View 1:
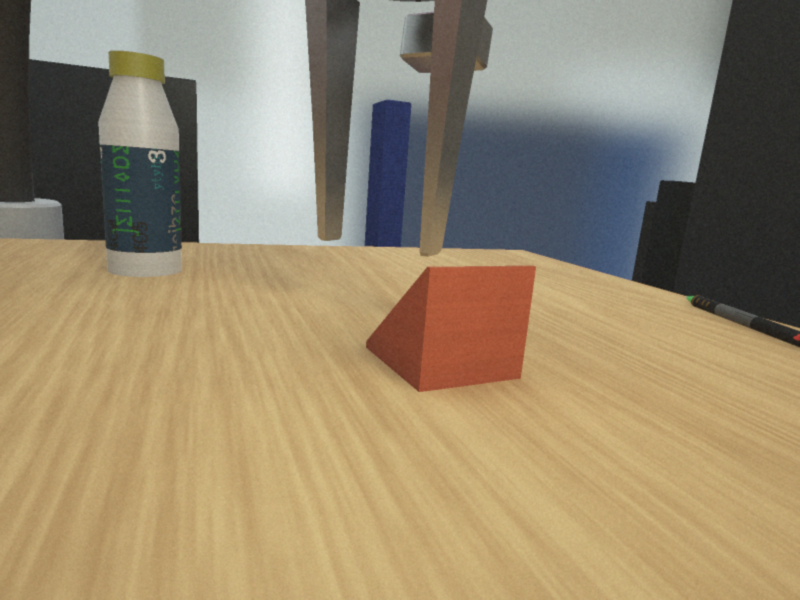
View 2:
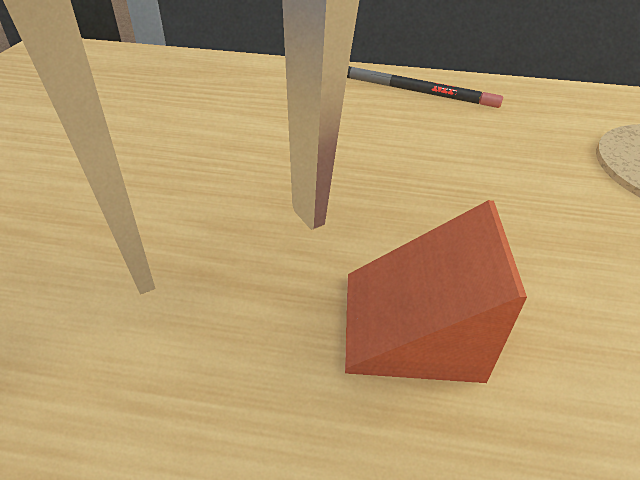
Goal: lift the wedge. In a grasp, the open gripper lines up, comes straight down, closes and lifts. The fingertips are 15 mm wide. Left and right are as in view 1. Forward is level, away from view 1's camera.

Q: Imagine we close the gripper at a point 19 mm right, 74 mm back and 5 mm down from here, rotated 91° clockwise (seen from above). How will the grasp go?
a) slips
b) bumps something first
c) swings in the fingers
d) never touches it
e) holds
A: a
